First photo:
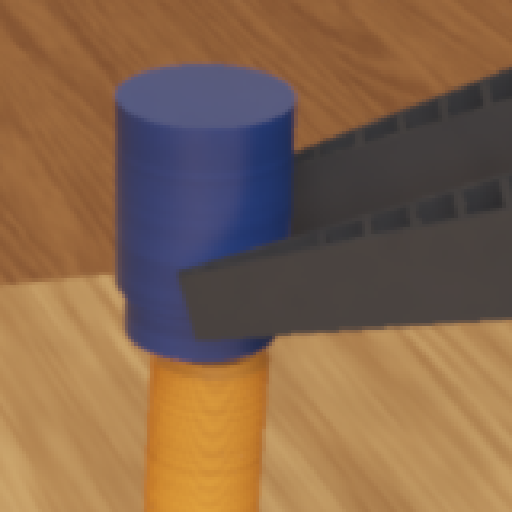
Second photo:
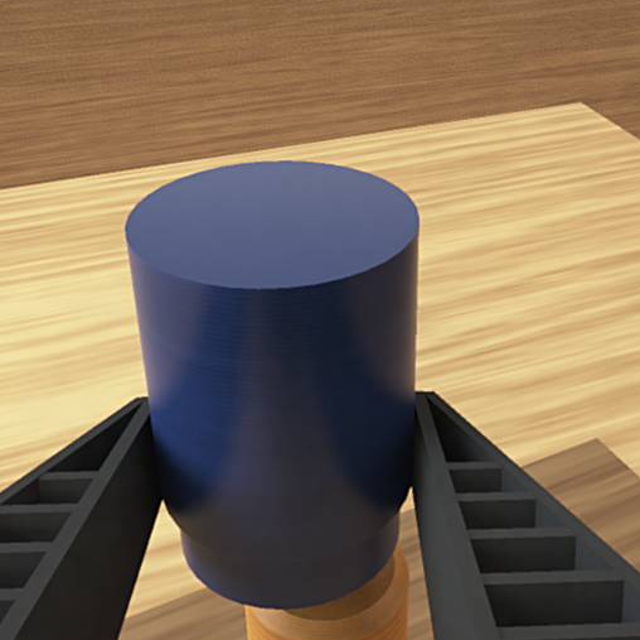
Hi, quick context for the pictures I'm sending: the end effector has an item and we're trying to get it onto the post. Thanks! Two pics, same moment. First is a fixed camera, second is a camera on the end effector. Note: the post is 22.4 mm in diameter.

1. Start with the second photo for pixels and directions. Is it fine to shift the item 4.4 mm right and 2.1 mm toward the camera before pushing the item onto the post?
No. Tilt the item's rear end 2° toward the camera, pivoting on its lower end. Then make that move, and push it straight on.
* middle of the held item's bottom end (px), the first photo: (201, 328)
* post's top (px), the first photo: (210, 344)
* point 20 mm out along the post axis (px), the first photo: (216, 246)
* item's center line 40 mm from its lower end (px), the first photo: (205, 124)
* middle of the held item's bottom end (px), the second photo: (291, 527)
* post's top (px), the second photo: (326, 565)
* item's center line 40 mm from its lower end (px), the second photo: (276, 260)
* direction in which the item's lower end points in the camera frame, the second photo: [-0.01, 0.87, 0.50]
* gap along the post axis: 5.3 mm
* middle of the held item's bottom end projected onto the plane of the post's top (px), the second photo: (293, 555)
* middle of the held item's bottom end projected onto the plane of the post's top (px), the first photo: (200, 354)
